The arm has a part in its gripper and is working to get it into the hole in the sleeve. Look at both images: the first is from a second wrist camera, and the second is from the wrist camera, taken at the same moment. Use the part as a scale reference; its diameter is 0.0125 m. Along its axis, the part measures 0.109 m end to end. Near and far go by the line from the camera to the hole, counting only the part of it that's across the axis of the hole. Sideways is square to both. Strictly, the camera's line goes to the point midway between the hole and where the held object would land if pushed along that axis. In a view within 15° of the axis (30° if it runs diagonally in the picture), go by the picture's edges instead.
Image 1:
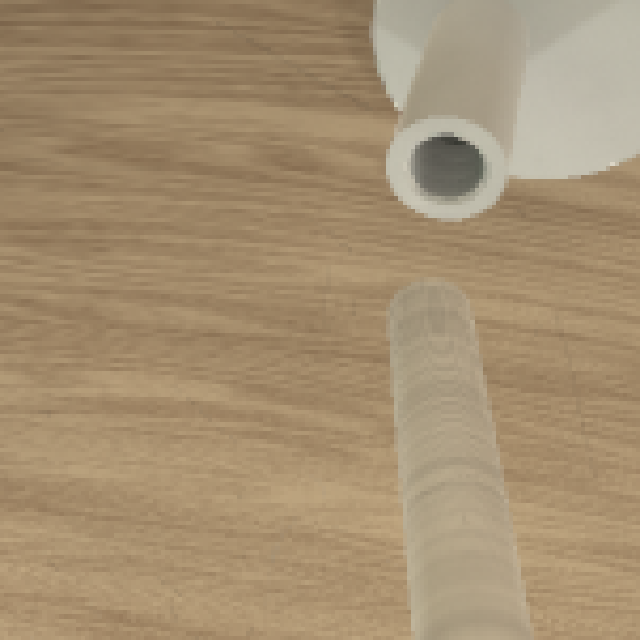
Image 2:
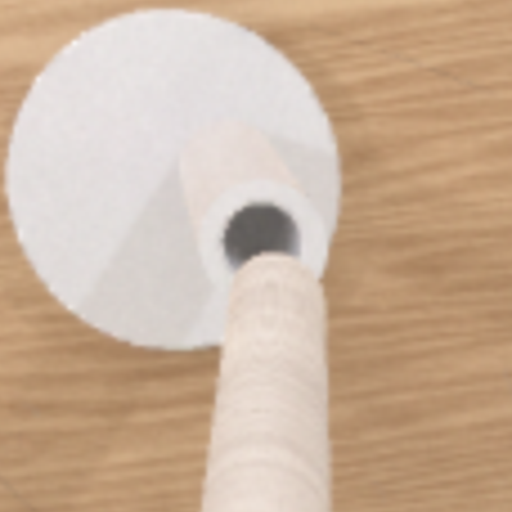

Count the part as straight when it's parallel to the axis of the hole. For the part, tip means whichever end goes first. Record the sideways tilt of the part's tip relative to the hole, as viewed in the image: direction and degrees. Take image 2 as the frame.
Right, 12°
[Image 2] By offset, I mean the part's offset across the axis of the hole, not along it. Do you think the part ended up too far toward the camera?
Yes
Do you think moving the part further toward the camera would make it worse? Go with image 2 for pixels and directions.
Yes
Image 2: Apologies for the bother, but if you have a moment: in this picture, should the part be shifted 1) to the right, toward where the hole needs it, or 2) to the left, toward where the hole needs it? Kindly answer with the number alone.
1
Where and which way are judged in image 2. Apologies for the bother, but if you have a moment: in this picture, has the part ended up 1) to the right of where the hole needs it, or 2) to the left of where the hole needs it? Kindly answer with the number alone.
2
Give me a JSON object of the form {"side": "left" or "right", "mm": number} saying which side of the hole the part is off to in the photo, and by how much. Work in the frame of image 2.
{"side": "left", "mm": 1.4}
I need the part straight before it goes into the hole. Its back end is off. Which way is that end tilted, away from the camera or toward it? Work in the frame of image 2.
Away from the camera.
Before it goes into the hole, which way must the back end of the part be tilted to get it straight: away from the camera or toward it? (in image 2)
The back end must be tilted 5° toward the camera.
